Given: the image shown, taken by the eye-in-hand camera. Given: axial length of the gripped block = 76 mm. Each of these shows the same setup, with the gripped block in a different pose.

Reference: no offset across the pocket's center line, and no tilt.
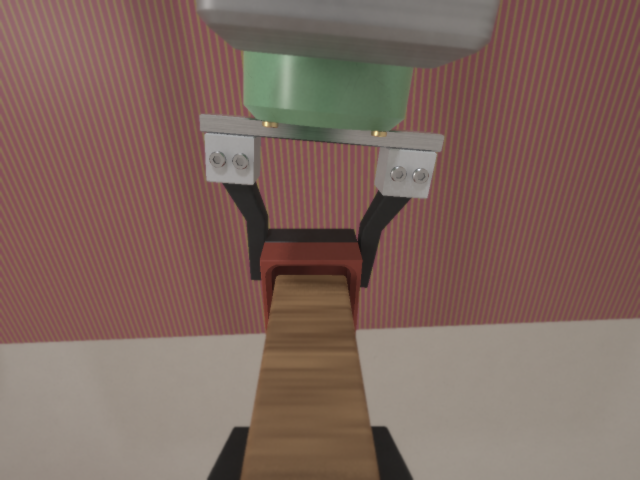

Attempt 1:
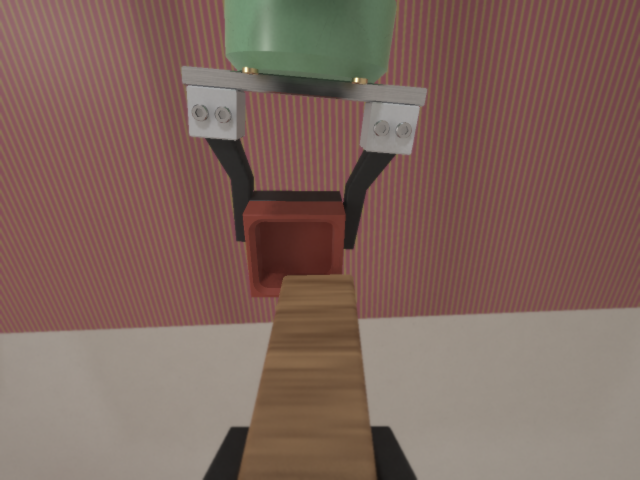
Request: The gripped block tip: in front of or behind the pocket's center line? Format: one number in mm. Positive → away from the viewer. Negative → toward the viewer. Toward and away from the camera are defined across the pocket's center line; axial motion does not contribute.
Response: 14
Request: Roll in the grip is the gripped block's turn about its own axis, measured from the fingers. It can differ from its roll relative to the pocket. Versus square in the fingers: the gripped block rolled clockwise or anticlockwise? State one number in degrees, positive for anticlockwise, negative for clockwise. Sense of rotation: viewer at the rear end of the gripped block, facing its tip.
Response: 4
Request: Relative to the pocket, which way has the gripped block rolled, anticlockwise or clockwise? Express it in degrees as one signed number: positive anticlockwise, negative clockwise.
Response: 4
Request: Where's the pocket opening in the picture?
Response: (295, 259)
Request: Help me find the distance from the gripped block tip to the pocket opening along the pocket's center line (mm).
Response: 7 mm

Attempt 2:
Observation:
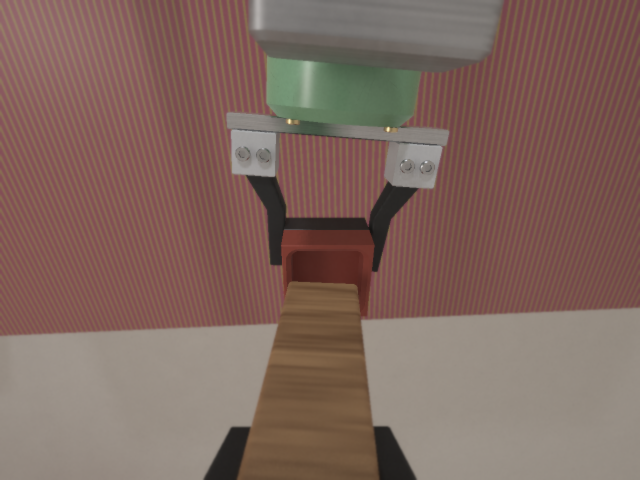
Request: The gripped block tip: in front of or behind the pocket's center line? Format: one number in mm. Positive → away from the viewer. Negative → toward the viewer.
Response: 3
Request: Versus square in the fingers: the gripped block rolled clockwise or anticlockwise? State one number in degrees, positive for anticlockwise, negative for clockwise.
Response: 0
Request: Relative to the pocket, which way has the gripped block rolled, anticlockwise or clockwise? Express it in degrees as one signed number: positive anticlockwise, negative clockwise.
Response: 0
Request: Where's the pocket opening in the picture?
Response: (326, 283)
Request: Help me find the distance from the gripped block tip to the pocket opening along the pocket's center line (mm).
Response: 13 mm

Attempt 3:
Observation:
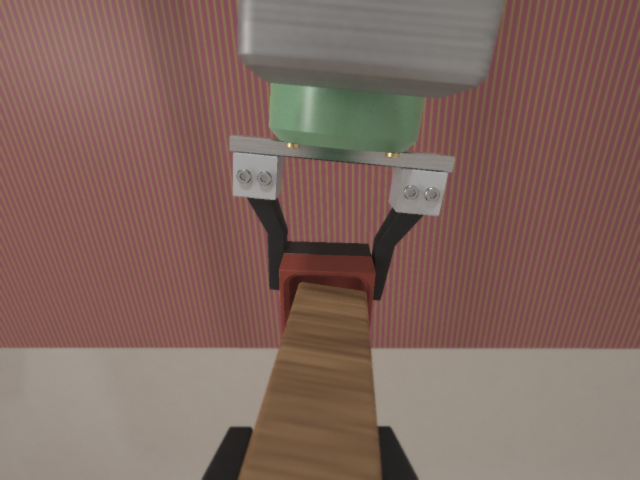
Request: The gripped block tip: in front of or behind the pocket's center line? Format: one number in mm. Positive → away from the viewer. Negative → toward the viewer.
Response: -2
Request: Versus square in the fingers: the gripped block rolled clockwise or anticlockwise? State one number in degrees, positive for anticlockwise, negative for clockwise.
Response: -6
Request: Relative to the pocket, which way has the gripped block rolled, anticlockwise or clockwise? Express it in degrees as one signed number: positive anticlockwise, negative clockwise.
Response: -5
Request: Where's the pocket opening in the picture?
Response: (325, 311)
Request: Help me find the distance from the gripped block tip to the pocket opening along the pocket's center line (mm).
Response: 4 mm

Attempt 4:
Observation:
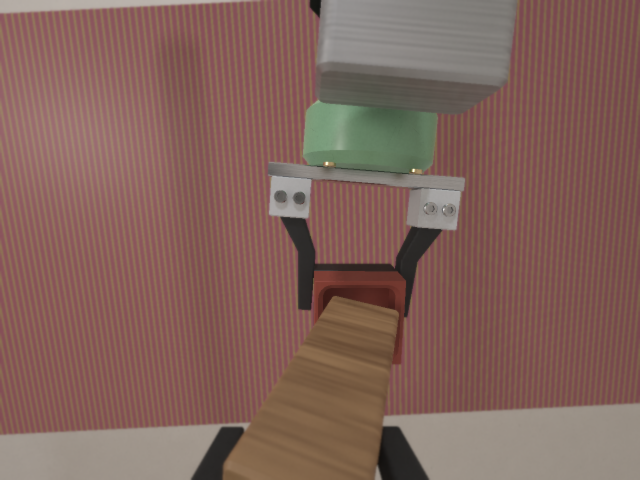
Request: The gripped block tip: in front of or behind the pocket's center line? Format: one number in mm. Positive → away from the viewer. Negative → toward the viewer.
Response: 0
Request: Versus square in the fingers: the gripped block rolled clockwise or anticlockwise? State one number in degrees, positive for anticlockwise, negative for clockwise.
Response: -6
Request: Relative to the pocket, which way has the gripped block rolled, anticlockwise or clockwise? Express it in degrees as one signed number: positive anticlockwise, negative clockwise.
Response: -6
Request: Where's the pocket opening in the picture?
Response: (359, 324)
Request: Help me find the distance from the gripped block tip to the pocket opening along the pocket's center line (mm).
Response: 7 mm

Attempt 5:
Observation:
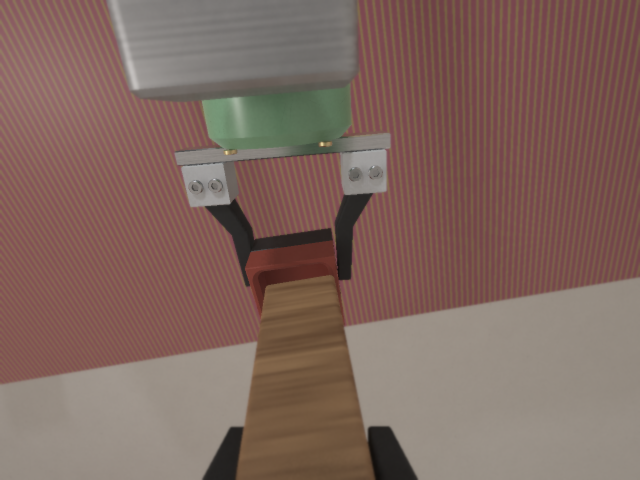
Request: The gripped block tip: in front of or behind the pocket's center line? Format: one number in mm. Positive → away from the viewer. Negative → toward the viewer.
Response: -6
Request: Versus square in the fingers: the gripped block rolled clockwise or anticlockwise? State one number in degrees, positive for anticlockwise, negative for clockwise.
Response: 9
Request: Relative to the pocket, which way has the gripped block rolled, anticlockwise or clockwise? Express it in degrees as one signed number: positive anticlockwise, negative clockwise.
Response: 0
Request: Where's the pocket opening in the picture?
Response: (297, 298)
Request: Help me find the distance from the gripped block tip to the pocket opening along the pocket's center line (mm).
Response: 12 mm

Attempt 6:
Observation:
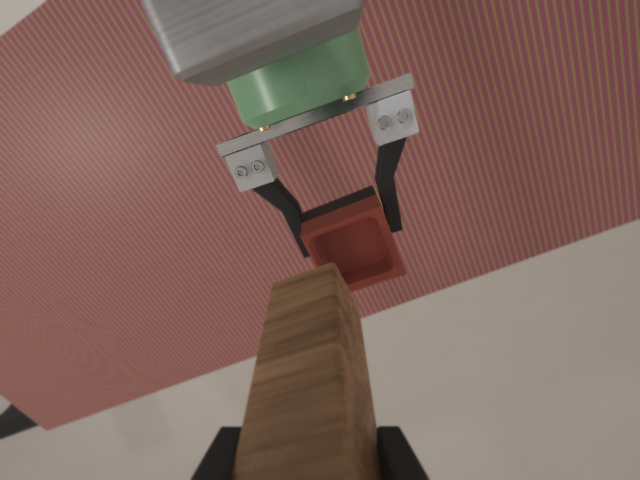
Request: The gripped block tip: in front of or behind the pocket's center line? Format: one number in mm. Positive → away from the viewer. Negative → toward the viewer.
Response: 1
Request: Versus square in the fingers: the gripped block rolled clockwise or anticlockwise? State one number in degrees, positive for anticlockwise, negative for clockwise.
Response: 25
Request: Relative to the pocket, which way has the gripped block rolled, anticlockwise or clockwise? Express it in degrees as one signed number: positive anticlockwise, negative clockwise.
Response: 1
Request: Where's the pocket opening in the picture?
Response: (354, 256)
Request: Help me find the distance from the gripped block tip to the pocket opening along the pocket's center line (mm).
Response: 26 mm

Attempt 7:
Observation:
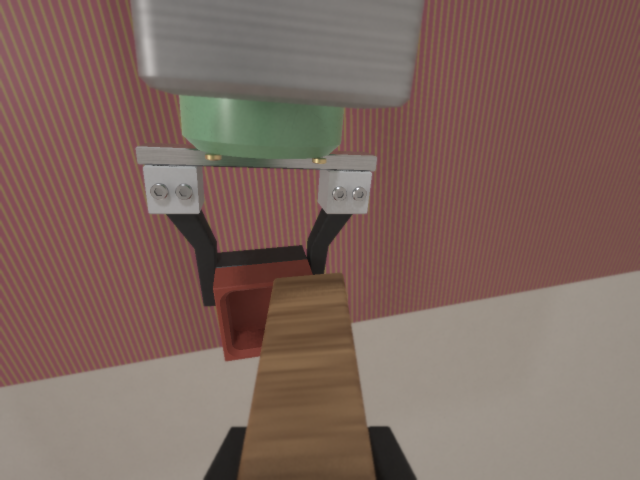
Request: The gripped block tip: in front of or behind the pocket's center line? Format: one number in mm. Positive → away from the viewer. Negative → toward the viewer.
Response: -7
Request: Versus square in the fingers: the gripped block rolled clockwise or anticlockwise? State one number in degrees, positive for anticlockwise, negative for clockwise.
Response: 6
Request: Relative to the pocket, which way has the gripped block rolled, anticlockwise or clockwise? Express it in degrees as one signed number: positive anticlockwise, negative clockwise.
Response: 6
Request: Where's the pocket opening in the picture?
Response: (267, 321)
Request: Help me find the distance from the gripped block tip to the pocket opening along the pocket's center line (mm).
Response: 3 mm
